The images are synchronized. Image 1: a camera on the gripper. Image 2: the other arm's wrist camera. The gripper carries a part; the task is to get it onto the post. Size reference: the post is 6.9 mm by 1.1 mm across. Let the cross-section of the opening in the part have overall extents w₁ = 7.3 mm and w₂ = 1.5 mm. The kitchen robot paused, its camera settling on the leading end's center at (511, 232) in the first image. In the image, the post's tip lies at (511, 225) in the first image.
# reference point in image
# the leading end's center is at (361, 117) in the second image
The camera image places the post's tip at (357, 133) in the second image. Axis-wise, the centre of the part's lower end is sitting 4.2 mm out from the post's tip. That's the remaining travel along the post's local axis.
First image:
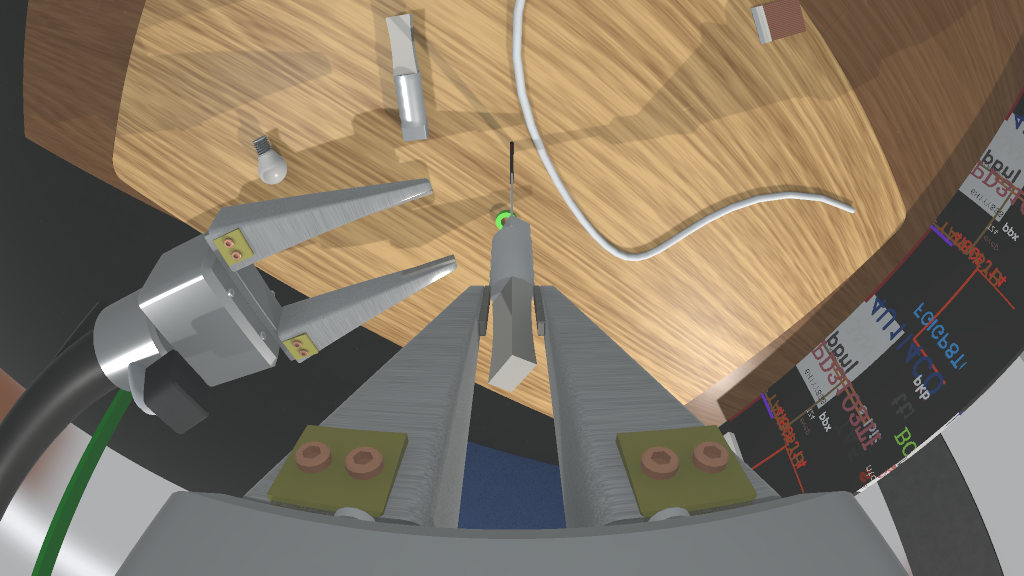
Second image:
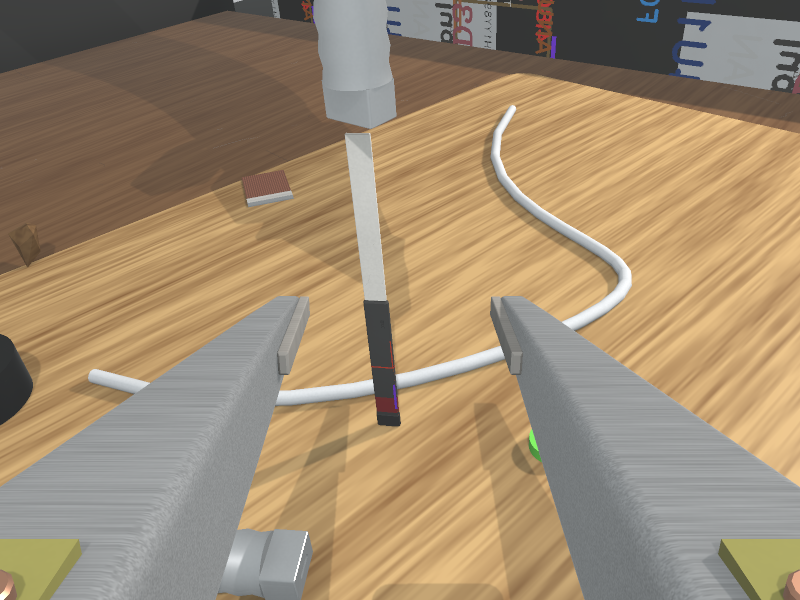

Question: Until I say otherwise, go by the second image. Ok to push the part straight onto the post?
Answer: No. Roll the part 30° counterclockwise, as seen from its rear end. Move the part 1 mm left. Then slide it straight on.

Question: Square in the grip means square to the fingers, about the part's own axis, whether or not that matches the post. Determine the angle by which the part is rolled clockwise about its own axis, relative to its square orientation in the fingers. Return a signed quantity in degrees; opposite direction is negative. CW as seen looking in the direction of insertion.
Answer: 30

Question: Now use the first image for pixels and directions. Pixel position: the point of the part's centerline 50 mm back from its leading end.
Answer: (511, 303)

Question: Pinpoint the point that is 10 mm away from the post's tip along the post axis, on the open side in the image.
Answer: (511, 236)

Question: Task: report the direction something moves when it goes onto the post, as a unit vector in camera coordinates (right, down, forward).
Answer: [0.00, -0.62, 0.79]

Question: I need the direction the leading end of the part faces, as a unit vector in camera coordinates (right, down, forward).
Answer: [0.00, -0.62, 0.79]

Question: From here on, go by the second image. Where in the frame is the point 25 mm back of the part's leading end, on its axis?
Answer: (350, 15)

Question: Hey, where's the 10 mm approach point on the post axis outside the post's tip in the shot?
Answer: (353, 95)

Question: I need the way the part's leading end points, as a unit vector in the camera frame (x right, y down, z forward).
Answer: [0.07, 0.81, 0.58]

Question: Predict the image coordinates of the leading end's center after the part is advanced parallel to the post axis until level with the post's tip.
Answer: (363, 133)

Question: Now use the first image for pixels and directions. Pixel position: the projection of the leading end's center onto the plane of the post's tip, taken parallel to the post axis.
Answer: (511, 227)
